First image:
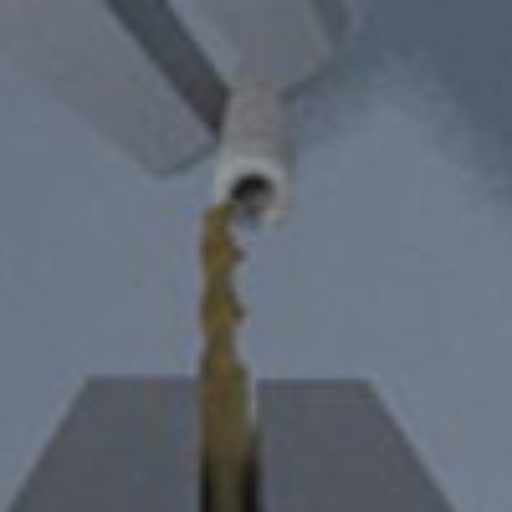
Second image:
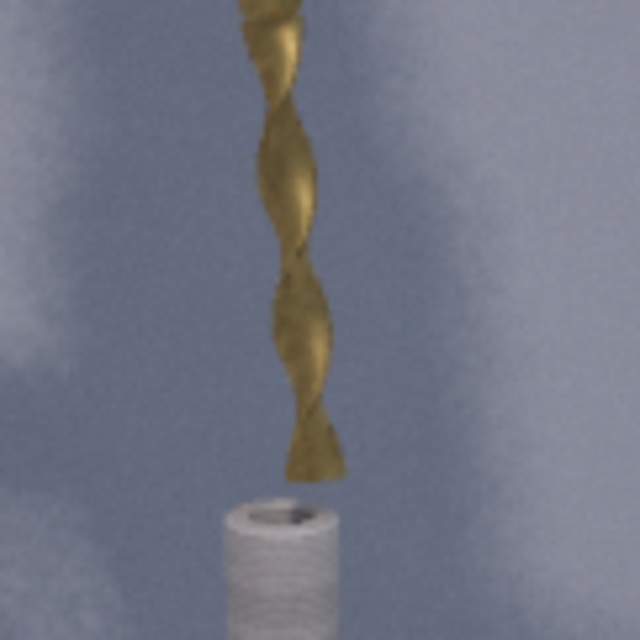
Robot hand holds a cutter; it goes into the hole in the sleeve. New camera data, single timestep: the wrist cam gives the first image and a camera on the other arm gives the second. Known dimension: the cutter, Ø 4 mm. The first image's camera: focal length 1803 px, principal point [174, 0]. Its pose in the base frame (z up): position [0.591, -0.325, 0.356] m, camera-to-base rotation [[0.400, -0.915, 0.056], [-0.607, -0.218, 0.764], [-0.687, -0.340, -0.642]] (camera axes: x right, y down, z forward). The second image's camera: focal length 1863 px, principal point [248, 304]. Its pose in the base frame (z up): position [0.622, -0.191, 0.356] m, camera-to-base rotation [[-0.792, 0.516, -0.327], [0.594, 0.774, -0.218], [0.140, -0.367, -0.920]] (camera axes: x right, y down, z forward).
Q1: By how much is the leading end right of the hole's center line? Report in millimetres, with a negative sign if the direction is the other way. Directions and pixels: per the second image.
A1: +2.3
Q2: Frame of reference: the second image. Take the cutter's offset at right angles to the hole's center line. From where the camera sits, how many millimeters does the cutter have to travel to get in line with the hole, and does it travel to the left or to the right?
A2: 2.3 mm, to the left
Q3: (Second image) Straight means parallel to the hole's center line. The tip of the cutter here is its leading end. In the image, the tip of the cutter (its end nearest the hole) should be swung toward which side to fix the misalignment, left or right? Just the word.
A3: left
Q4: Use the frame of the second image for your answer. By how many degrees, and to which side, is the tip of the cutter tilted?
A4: 5.1° to the right
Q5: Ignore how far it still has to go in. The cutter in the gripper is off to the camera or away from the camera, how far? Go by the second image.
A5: To the camera, 1.6 mm.
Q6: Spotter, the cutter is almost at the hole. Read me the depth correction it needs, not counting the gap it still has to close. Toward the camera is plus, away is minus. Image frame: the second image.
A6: -1.6 mm
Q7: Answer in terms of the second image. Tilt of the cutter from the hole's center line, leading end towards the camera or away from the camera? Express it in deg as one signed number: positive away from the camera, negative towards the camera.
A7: -1.3
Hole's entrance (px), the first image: [253, 196]
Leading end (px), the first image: [221, 212]
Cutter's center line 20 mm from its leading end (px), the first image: [223, 323]
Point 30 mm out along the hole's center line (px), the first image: [230, 379]
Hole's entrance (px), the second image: [281, 514]
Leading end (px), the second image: [316, 478]
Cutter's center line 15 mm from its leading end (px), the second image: [294, 254]
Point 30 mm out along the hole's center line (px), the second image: [277, 65]
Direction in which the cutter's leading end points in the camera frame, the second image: [0.10, 0.98, 0.16]
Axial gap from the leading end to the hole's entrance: 2.9 mm
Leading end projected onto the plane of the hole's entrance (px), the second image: [316, 521]
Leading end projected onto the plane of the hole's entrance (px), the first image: [223, 196]
